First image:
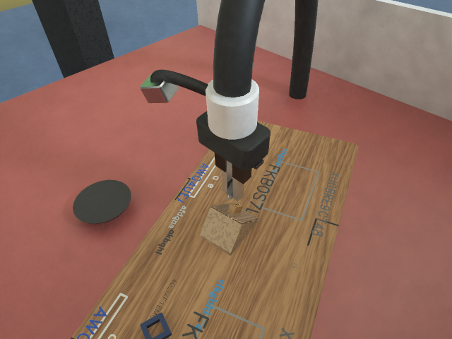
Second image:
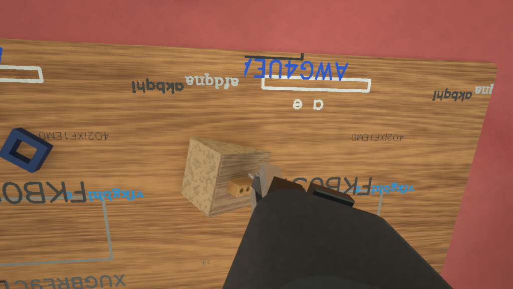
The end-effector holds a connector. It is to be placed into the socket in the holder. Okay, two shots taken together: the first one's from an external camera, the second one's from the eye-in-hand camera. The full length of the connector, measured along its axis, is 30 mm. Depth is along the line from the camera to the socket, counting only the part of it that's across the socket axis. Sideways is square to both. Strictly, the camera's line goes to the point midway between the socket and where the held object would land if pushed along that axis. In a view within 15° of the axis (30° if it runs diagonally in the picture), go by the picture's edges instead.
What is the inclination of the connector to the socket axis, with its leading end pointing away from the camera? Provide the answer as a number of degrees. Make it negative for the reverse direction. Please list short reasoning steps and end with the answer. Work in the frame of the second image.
Leading end at (256, 174)
10 mm back along its center line: (263, 180)
If it were straight, that would be at (265, 179)
The difference has a component of 0.5 px nearer to the camera
At about 0.65 px/mm, that's 0.5 / 0.65 = 0.8 mm
Its rear end leans asin(0.8 / 10) = 5° that way, so its leading end points further from the camera
Answer: +5
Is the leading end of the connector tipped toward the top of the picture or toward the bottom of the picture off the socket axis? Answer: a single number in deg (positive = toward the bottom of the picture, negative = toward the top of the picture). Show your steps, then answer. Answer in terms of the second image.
Leading end at (256, 174)
10 mm back along its center line: (263, 180)
If it were straight, that would be at (265, 179)
The difference has a component of 2.0 px toward the bottom of the picture
At about 1.2 px/mm, that's 2.0 / 1.2 = 1.7 mm
Its rear end leans asin(1.7 / 10) = 10° that way, so its leading end points toward the top of the picture
Answer: -10
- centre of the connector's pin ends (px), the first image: (230, 198)
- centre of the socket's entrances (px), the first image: (236, 204)
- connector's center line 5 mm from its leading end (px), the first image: (231, 196)
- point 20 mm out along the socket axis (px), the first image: (241, 193)
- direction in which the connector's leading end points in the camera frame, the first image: [-0.37, 0.87, 0.34]
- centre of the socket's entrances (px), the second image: (248, 189)
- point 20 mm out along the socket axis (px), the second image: (265, 199)
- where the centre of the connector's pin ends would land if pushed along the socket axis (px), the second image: (253, 173)
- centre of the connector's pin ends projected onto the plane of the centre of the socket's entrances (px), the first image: (229, 200)
